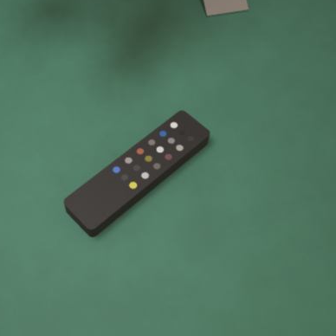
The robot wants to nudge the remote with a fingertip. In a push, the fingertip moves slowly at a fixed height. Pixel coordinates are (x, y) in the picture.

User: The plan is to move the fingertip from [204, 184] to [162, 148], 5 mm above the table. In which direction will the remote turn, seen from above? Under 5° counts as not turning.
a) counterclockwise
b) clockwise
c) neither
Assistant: a
